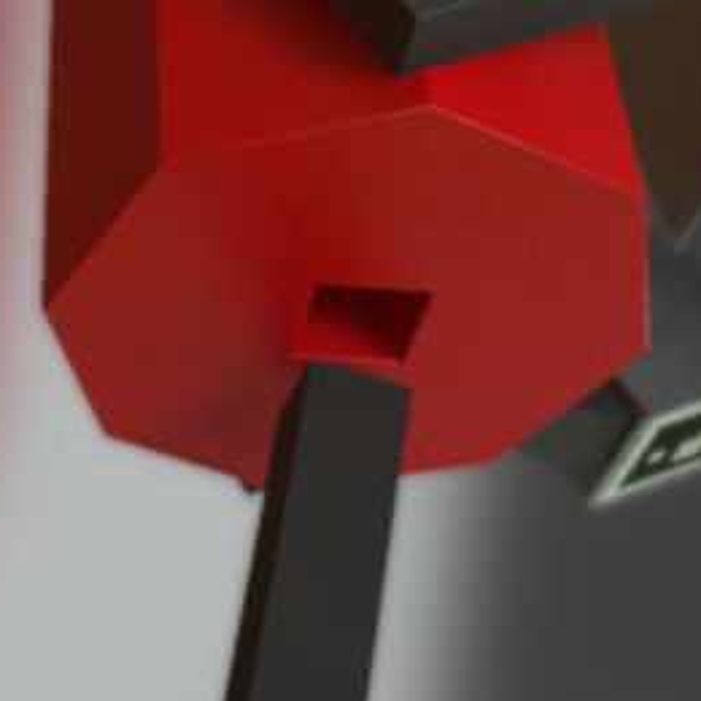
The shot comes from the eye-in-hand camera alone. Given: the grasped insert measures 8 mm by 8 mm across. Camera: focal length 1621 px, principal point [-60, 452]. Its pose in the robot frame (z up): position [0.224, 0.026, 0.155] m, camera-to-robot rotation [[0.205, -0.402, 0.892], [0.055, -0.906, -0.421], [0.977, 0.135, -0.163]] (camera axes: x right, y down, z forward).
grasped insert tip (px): [344, 399]
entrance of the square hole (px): [358, 326]
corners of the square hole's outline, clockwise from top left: [316, 287], [428, 295], [398, 363], [292, 356]
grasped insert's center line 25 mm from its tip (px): [296, 682]
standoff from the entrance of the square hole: 0.0030 m
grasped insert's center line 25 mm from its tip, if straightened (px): [372, 688]
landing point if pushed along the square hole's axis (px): [341, 369]
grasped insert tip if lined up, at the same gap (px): [362, 357]
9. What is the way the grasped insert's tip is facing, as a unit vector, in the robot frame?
[0.84, 0.53, 0.06]
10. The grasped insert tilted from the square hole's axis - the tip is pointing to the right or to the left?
right
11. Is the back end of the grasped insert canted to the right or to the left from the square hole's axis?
left
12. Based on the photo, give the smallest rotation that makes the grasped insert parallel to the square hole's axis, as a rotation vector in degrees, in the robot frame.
[-6, 10, -1]
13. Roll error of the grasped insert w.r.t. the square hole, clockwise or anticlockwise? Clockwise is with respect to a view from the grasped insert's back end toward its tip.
clockwise
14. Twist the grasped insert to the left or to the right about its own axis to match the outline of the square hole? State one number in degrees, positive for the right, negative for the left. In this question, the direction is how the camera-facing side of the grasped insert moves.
-7.0
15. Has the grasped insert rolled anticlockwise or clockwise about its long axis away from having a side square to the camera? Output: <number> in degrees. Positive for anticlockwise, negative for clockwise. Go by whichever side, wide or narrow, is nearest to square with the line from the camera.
-15.0
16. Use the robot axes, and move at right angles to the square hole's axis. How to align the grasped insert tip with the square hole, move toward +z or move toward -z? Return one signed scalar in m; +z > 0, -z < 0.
0.0005
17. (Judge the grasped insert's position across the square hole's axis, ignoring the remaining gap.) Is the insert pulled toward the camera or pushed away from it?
pushed
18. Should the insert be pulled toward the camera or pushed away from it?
pulled
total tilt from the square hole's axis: 12.0°
